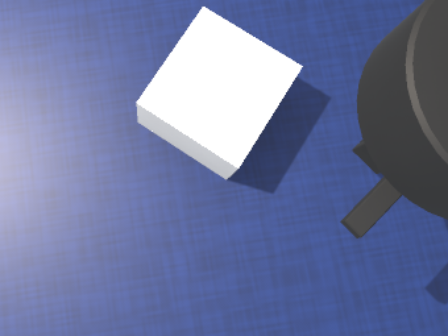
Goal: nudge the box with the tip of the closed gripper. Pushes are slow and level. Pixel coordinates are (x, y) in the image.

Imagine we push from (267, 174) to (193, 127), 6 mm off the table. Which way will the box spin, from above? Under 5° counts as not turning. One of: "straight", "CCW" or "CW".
CW
